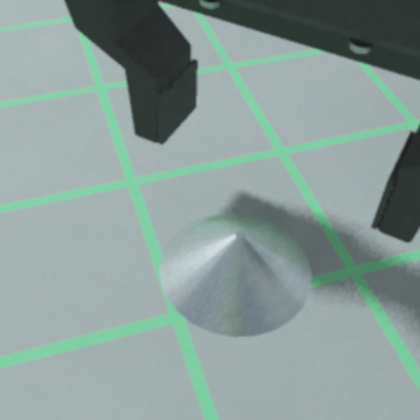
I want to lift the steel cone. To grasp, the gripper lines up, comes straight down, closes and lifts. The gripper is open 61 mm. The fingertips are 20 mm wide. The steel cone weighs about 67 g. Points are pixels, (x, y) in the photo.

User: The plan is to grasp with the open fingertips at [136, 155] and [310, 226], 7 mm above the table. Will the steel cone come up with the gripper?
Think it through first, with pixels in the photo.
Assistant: Way in: clear.
The fingers overlap it by 2 mm from their tips.
They only catch its edge, so the first finger pushes it aside.
Answer: No
